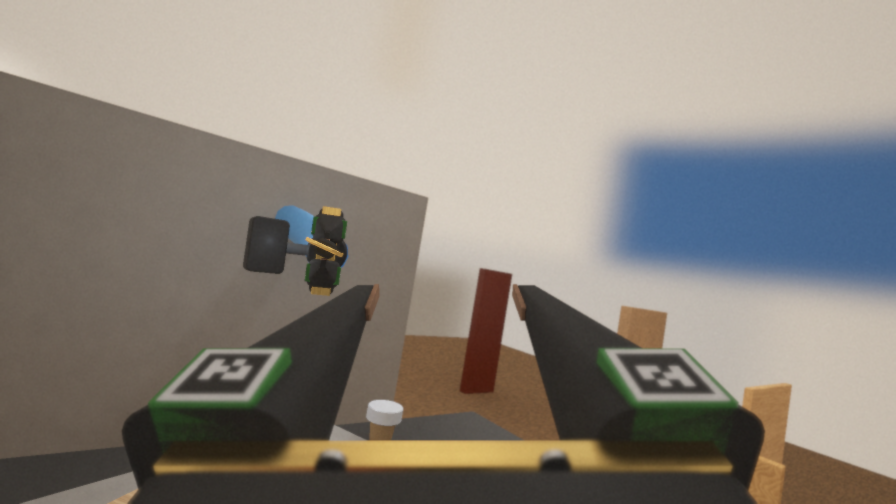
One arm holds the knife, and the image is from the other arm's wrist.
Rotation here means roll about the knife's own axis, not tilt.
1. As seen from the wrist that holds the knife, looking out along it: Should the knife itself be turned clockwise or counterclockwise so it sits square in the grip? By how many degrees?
clockwise, 18.2°
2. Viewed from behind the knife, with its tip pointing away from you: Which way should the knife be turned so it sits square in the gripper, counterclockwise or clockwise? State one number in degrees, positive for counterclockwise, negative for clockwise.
-18.2
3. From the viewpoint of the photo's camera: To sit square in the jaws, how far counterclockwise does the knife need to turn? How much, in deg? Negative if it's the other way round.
18.2
